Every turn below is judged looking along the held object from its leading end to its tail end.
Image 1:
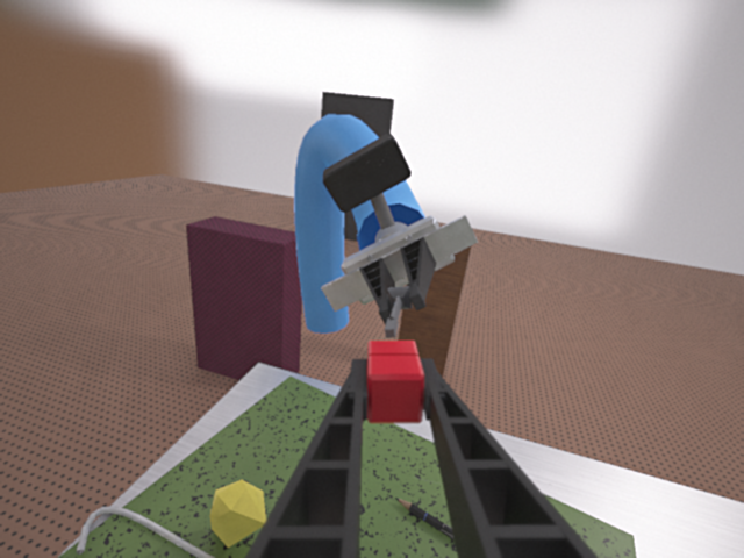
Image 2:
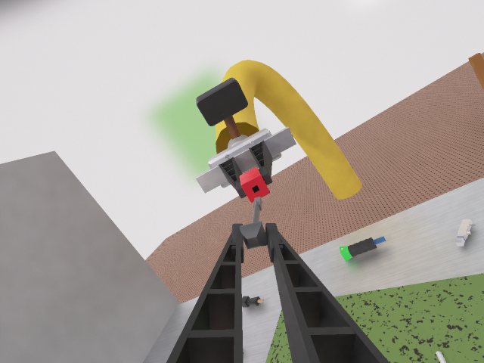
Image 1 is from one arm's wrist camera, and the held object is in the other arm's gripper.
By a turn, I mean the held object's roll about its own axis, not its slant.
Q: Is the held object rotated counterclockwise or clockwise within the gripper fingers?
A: Clockwise
